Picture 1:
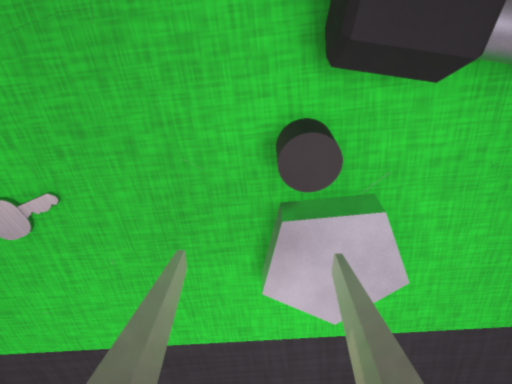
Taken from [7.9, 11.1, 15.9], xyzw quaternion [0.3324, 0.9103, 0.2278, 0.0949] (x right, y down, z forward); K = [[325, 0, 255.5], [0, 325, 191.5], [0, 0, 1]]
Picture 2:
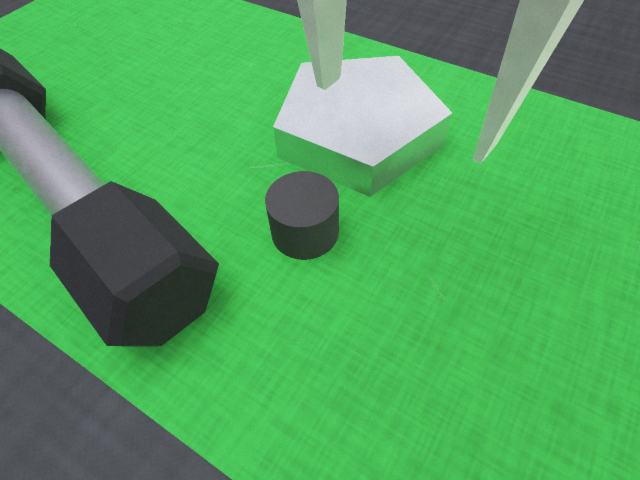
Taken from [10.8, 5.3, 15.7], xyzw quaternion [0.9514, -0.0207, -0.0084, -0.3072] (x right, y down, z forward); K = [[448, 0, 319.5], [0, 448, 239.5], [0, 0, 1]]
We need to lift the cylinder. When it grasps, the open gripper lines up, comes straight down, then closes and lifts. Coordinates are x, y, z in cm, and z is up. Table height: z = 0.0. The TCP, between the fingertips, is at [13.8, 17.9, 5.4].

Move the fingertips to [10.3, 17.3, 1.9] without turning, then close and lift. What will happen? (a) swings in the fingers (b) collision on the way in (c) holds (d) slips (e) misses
c

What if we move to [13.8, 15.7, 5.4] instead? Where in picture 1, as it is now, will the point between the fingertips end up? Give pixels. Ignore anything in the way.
[222, 226]

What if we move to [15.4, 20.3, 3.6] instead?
[265, 281]

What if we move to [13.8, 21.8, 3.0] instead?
[308, 274]

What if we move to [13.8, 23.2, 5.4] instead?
[331, 327]

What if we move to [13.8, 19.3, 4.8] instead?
[279, 270]

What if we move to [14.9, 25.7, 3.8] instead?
[334, 336]

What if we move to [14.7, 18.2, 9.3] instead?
[242, 361]

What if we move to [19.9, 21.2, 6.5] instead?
[205, 379]
